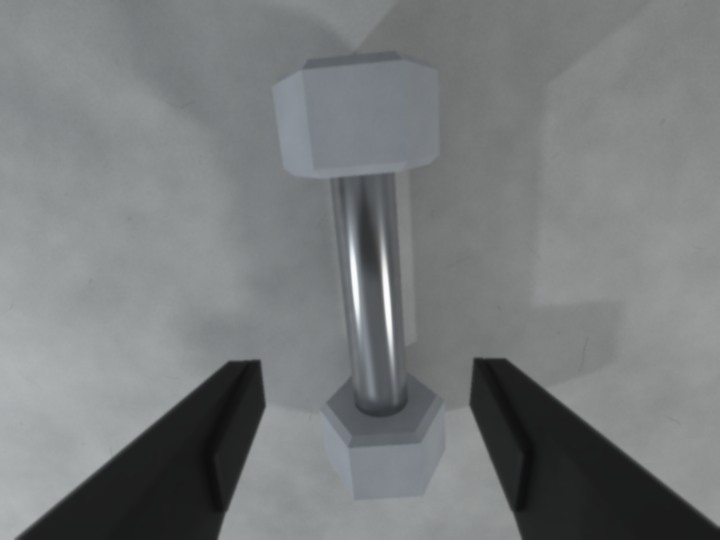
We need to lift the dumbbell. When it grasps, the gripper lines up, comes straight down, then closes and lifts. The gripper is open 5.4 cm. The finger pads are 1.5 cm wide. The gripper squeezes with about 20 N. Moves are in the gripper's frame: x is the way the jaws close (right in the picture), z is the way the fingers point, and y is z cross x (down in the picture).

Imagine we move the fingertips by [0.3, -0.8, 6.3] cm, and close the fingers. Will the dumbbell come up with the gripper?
Yes

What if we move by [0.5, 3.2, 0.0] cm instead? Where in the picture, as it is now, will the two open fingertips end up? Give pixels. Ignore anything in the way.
[291, 476] and [479, 475]

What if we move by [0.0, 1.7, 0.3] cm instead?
[272, 426] and [463, 425]

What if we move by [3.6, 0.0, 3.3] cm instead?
[392, 323] and [551, 322]

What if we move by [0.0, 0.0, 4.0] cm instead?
[291, 315] and [441, 313]

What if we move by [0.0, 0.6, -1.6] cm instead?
[248, 447] and [488, 446]

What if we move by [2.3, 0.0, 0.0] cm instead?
[352, 382] and [560, 380]

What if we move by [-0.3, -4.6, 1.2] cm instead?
[246, 199] and [460, 196]
